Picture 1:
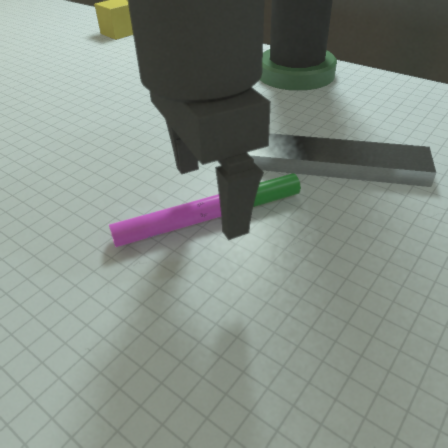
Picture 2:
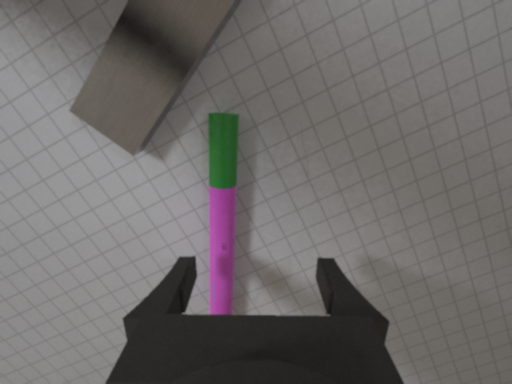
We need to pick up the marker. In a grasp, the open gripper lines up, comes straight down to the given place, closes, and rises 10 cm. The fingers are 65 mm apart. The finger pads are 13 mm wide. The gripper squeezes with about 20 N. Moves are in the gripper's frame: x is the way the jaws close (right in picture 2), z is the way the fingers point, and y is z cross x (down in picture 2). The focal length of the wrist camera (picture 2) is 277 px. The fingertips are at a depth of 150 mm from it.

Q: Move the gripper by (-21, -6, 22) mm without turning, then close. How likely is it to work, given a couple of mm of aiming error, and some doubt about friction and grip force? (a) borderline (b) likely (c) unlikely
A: a

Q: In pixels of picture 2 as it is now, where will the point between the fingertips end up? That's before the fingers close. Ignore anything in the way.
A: (222, 236)
